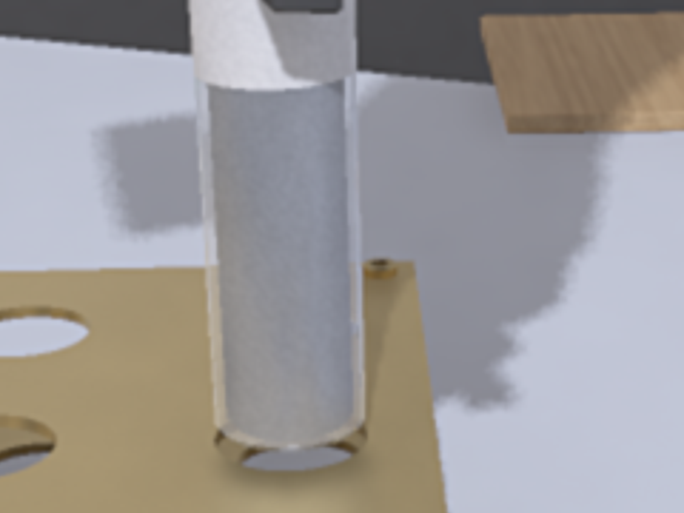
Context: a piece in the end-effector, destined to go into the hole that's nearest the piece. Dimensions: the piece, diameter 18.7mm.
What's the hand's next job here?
It's lined up and straight, so guide it straight in.

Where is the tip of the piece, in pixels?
(290, 423)

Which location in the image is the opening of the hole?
(291, 437)

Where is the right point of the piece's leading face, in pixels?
(357, 420)

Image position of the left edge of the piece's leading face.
(223, 426)

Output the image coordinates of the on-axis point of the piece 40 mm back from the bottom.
(277, 112)

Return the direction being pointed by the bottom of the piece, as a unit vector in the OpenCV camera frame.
[0.01, 0.92, 0.39]

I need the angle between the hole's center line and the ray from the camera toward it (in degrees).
65°

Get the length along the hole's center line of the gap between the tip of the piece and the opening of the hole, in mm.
1.9 mm

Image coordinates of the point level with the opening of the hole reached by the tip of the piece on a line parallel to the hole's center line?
(291, 437)

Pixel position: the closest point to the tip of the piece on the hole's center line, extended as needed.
(290, 423)

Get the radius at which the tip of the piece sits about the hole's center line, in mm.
0.1 mm
